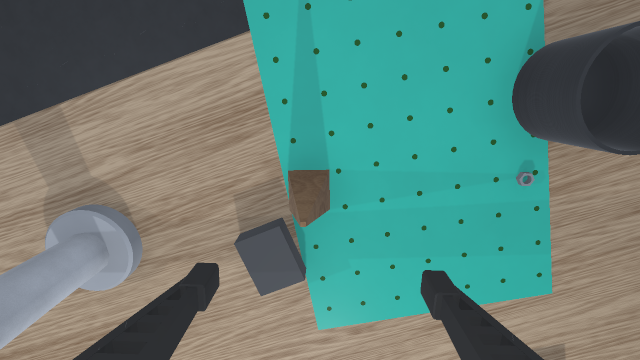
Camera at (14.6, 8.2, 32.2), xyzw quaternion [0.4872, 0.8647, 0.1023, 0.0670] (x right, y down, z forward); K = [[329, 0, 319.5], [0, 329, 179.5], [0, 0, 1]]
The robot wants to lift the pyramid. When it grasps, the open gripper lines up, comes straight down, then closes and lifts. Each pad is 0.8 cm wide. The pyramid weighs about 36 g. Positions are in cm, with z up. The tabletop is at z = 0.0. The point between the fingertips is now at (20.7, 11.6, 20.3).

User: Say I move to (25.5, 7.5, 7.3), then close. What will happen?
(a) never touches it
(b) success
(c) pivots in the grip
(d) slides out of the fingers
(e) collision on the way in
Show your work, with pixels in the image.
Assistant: Open fingertips: (196, 212) and (297, 215)
Their height above the table: 7.3 cm
Way in: a finger hits the pyramid at (305, 221).
Answer: e

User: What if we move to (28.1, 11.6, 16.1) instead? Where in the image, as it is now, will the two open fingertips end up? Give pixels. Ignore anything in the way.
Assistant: (183, 336) and (324, 341)

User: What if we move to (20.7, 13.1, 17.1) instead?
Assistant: (265, 255) and (426, 260)
